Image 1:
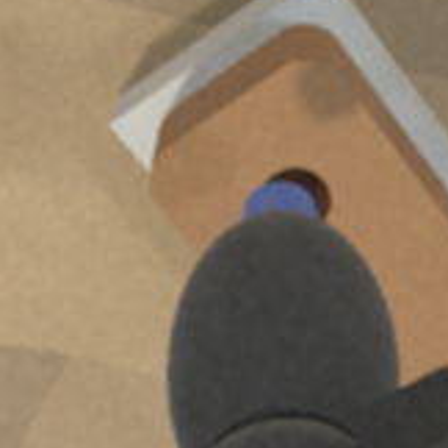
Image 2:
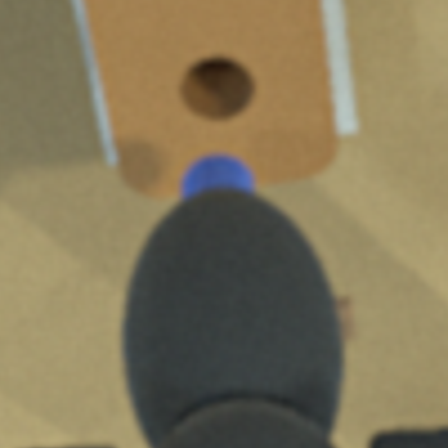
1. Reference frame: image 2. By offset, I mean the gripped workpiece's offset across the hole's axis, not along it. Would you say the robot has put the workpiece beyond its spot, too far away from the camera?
Yes

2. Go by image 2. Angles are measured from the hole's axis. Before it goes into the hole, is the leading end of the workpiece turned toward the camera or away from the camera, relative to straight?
away

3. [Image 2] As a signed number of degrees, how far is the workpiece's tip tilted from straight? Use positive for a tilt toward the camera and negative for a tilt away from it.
-3°

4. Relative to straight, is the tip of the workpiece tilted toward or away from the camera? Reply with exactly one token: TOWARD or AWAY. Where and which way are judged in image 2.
AWAY
